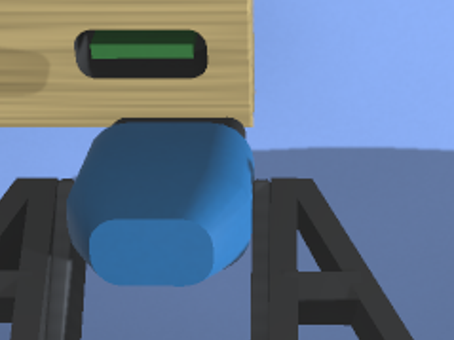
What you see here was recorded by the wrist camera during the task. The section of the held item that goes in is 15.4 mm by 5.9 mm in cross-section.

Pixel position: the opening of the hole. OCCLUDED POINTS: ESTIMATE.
(141, 54)

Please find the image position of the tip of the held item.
(178, 141)

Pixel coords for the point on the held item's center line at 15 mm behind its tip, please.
(164, 199)

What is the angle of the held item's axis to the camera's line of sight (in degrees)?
23.5°

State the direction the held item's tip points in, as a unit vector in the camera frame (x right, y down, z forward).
[0.02, -0.50, 0.87]

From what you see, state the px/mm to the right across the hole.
8.4

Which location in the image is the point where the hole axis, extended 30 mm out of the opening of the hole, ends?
(103, 197)

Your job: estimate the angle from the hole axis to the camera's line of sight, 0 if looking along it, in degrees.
27.4°

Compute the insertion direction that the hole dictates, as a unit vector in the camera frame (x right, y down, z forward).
[0.02, -0.62, 0.78]

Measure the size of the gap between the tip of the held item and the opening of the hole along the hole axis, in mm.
11.3 mm

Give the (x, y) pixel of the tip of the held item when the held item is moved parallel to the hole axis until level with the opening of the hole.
(186, 93)

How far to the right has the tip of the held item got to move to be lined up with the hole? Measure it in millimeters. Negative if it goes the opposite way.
-6.3

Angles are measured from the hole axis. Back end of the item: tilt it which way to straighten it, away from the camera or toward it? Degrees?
Away from the camera, 8.4°

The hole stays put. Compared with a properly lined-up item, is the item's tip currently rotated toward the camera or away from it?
The tip is rotated 8.4° away from the camera.

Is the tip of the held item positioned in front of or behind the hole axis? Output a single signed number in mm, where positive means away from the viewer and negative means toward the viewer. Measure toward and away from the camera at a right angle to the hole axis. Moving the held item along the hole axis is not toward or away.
3.7

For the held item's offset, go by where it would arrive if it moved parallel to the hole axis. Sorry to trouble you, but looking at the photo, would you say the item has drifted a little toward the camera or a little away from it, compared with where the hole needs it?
away

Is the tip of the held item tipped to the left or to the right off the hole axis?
Right

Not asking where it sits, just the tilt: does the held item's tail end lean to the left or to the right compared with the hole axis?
Left
